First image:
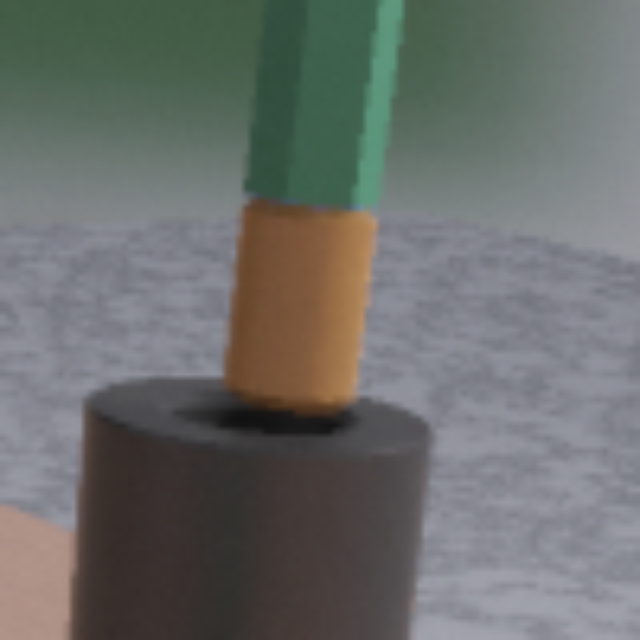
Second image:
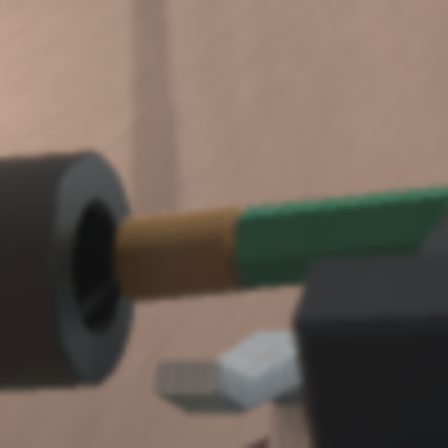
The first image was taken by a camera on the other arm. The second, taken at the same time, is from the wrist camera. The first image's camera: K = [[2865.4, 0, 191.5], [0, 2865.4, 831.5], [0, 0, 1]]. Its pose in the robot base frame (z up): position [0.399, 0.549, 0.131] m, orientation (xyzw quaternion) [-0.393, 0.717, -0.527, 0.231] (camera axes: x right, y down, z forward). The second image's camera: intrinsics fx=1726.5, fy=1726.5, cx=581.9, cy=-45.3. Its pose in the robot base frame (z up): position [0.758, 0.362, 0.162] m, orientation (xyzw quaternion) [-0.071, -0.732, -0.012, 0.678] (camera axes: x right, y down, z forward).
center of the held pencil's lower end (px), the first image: [286, 402]
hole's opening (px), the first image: [259, 412]
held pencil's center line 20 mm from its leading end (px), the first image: [319, 130]
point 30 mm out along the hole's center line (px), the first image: [296, 6]
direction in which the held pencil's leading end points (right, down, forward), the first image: [-0.11, 0.95, 0.30]
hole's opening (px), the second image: [98, 267]
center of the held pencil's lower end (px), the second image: [124, 261]
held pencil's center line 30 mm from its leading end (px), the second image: [373, 235]
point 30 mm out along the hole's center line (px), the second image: [354, 250]
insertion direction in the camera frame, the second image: [-0.99, 0.08, 0.08]
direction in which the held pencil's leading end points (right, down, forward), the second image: [-0.99, 0.12, 0.10]
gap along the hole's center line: 1.7 mm
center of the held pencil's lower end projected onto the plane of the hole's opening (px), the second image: [110, 262]
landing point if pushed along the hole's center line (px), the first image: [284, 423]

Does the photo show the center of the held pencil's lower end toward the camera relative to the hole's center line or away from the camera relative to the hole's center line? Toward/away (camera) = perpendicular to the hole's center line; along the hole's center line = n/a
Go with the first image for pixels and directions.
toward

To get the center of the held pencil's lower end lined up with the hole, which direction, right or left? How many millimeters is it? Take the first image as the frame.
left, 2.0 mm

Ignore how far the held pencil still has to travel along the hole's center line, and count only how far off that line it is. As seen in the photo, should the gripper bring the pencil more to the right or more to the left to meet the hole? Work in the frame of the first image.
It should bring it more to the left.

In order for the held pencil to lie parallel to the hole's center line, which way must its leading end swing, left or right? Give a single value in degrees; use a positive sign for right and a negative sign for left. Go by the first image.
1

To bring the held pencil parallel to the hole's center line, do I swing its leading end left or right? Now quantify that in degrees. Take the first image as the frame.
right, 1°

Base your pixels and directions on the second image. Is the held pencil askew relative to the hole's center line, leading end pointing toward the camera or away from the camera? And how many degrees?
away, 2°
